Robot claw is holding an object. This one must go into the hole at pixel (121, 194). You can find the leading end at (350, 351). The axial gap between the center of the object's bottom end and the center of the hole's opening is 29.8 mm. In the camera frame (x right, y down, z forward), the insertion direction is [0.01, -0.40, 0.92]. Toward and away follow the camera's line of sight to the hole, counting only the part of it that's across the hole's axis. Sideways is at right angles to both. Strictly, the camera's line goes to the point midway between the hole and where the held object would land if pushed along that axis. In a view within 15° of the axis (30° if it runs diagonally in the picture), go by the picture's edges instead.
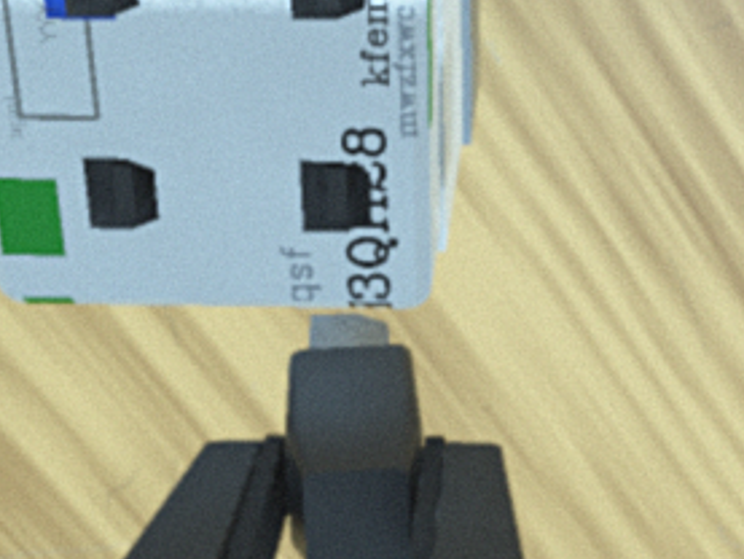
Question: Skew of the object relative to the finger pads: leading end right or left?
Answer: Left

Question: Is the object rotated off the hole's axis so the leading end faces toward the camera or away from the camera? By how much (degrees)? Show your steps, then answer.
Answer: Leading end at (350, 351)
30 mm back along its center line: (356, 505)
If it were straight, that would be at (304, 536)
The difference has a component of 45.5 px toward the camera
At about 10.97 px/mm, that's 45.5 / 10.97 = 4.1 mm
Its back end leans asin(4.1 / 30) = 8° that way, so its leading end points away from the camera
Final answer: 8 deg away

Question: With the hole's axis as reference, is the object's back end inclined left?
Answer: No
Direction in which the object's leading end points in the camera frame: [-0.13, -0.32, 0.94]
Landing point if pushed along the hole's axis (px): (381, 225)
